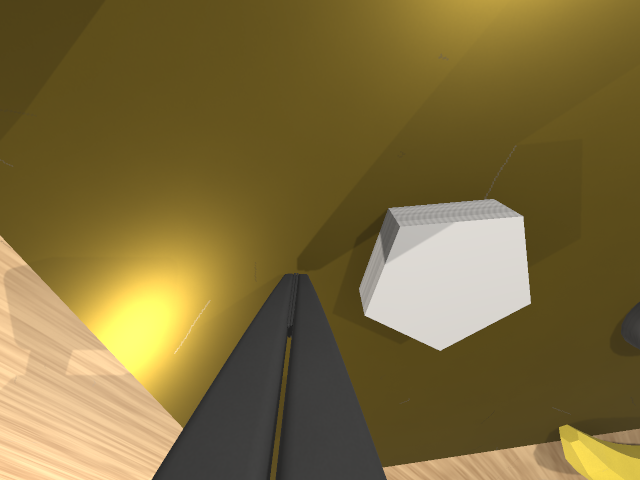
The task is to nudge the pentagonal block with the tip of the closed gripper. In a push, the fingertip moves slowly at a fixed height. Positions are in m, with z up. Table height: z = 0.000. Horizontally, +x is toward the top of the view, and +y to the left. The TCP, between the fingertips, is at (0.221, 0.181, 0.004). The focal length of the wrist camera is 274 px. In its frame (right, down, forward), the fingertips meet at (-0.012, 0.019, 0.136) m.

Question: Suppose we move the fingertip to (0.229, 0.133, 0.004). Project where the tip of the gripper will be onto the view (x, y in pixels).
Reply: (396, 265)

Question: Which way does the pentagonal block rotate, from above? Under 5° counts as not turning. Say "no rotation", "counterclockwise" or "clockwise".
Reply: no rotation
